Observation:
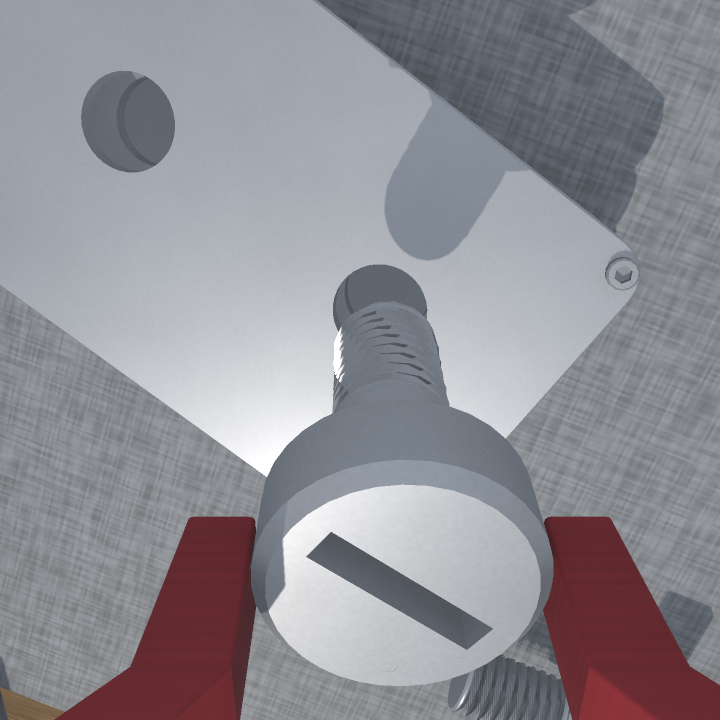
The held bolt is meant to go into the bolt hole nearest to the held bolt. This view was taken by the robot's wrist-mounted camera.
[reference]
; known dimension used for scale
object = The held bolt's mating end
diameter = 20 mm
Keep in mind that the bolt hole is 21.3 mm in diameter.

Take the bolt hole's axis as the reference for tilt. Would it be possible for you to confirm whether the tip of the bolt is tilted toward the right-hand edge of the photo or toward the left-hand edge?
It is tilted toward the left-hand edge.

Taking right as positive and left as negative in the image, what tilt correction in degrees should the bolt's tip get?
7°

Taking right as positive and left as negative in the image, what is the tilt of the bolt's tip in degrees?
-7°

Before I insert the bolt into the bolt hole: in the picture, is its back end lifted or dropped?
Dropped

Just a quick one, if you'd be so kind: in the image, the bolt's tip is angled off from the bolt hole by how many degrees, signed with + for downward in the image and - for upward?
-13°

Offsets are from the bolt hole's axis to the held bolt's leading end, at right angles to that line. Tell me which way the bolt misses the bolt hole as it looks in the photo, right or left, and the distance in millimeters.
Right, 4.0 millimeters
